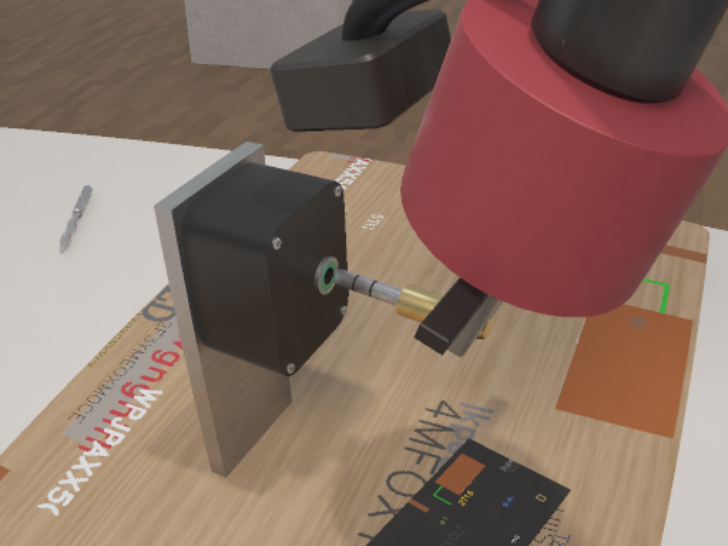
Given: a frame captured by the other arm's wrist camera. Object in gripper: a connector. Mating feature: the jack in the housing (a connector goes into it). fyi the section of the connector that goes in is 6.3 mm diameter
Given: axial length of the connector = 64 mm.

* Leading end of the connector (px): x=336, y=276
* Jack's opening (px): x=328, y=275
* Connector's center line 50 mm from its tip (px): x=454, y=316
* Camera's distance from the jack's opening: 30.6 cm
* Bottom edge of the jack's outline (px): x=326, y=284
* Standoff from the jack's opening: 1.5 mm
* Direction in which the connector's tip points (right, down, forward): [-0.86, -0.31, 0.41]

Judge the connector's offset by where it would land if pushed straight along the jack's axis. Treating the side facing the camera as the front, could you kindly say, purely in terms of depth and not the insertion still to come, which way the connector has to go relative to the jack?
Toward the front

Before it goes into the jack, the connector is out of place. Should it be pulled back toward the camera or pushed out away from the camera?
Pulled back
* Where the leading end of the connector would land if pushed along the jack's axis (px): x=333, y=275

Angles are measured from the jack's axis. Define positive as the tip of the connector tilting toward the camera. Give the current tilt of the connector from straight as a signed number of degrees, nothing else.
-3

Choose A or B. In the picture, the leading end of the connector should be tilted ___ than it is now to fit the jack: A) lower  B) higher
A
